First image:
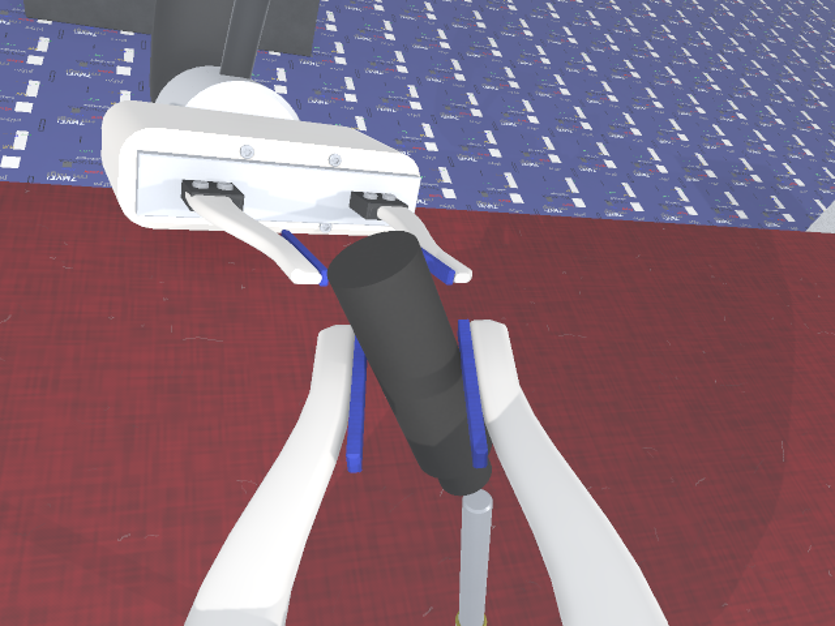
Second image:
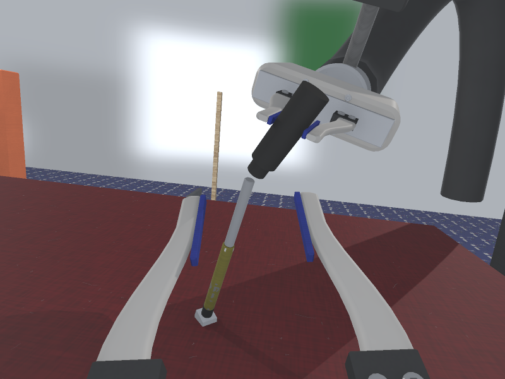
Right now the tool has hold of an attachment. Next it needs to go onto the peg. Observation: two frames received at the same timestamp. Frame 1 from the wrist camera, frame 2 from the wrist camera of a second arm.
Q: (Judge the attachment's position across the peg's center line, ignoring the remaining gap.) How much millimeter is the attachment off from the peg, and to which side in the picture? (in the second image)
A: 2 mm to the right
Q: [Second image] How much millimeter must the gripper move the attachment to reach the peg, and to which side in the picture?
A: 2 mm to the left
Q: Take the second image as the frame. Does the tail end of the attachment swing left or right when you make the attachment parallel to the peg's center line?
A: left
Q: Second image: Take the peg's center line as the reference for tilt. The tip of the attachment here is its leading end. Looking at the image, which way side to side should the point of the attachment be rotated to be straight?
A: Right
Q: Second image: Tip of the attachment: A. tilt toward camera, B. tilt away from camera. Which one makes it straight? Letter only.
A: A
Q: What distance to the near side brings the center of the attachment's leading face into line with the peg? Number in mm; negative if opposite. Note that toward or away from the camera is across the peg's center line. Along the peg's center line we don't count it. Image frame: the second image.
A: -2
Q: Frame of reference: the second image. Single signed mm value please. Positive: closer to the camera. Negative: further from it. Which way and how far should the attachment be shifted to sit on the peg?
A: -2
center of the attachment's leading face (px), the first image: (465, 473)
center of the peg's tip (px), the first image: (477, 499)
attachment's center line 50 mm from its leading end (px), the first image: (389, 297)
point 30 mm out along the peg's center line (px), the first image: (482, 405)
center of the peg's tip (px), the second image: (249, 179)
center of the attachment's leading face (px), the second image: (255, 172)
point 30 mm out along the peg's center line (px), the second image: (264, 135)
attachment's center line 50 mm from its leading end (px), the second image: (305, 104)
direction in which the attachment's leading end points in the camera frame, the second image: [-0.51, 0.67, 0.53]
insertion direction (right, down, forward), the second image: [-0.28, 0.84, 0.47]
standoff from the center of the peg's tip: 7 mm
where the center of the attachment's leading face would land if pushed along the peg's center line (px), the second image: (252, 182)
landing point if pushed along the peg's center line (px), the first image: (465, 494)
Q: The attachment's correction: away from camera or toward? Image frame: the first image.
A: Toward the camera.
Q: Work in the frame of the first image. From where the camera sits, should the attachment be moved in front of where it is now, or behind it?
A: in front
